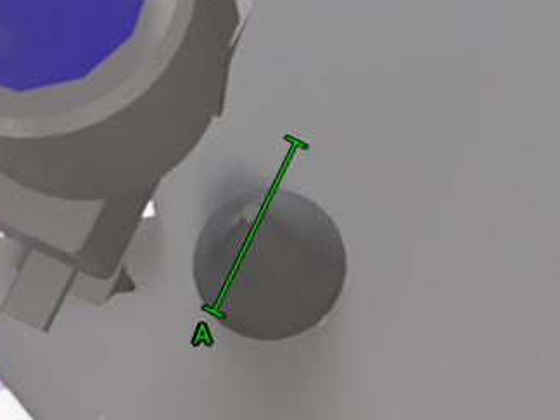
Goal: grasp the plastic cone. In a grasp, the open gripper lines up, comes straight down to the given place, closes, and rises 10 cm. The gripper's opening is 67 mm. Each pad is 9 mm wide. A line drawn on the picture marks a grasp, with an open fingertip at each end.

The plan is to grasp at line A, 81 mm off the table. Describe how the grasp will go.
It's held firmly, and lifts cleanly.
